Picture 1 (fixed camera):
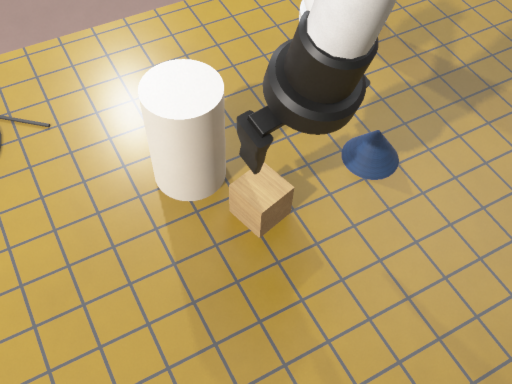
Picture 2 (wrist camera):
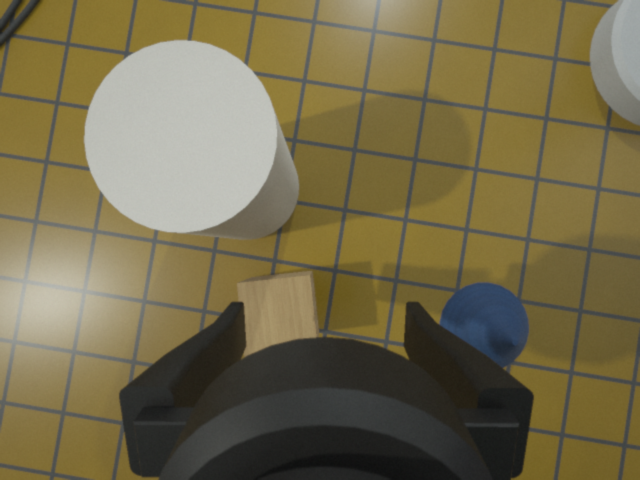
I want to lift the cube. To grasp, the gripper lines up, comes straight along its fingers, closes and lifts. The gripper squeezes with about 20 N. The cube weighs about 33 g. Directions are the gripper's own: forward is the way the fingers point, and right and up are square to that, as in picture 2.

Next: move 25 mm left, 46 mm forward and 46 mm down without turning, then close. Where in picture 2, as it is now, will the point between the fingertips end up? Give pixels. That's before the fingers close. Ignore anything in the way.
(280, 361)

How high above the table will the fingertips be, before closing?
18 mm

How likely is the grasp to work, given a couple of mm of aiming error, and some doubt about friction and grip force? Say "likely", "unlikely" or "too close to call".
unlikely

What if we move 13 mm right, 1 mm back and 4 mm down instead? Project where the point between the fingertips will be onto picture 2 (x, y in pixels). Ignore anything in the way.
(355, 334)

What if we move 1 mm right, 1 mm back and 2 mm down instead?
(328, 329)

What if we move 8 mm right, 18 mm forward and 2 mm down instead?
(341, 311)

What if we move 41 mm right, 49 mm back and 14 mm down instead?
(467, 450)

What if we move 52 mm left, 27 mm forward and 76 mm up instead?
(205, 138)

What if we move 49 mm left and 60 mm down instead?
(216, 446)

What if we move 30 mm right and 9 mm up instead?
(397, 304)

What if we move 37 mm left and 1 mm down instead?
(236, 326)
